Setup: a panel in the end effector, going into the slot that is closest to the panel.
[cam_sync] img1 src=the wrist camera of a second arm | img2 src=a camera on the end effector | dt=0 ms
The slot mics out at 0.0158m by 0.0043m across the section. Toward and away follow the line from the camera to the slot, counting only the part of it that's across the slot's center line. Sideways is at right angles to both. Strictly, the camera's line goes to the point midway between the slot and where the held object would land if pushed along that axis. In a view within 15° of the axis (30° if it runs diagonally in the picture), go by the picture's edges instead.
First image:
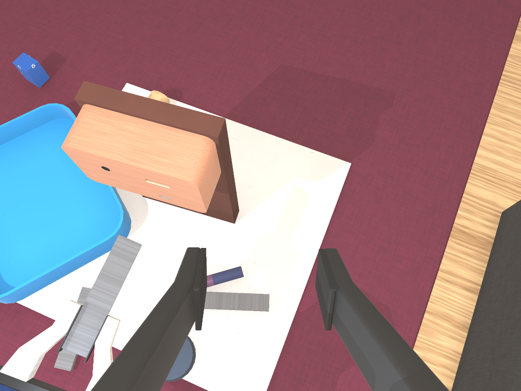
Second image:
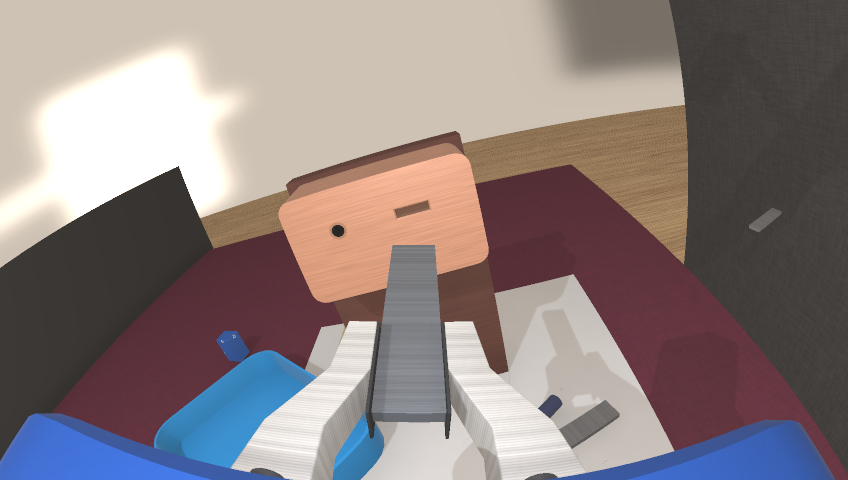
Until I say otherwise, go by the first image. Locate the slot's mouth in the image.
(156,183)
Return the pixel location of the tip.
(130,239)
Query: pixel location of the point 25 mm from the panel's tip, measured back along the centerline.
(112,277)
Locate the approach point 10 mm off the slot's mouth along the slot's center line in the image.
(150,197)
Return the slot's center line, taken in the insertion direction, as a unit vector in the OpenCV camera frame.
[0.29, -0.89, 0.35]
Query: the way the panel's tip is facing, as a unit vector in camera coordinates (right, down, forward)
[0.37, -0.88, 0.28]
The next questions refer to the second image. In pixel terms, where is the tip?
(413,249)
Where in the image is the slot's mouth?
(412,210)
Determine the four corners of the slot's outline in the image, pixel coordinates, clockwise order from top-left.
(394,210), (427,201), (430,209), (397,218)
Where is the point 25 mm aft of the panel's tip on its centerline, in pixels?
(412,289)
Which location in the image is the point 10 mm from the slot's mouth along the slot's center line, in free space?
(413,217)
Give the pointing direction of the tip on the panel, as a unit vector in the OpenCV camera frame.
[-0.01, -0.47, 0.89]
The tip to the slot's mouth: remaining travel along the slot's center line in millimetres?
40.1 mm
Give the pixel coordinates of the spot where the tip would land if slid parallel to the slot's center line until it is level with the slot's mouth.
(409,212)
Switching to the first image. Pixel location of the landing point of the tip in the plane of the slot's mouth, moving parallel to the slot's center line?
(154,183)
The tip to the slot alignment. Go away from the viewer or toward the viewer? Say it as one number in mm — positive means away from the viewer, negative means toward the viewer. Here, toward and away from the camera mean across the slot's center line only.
-1.4
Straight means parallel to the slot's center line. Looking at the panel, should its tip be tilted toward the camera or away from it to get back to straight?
away
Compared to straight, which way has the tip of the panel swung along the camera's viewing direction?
Toward the camera
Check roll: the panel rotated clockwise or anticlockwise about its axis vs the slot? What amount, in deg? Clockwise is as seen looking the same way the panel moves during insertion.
Clockwise, 15°
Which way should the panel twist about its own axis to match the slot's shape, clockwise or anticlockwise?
Anticlockwise
